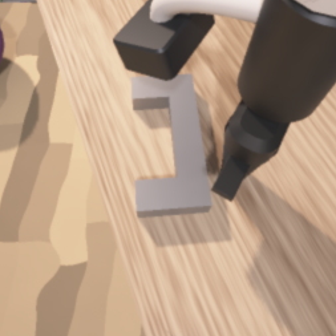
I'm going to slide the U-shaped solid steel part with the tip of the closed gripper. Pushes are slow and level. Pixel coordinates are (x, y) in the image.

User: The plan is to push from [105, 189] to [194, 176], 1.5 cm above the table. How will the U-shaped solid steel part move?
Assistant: It slides, and turns counterclockwise by about 35° (seen from above).
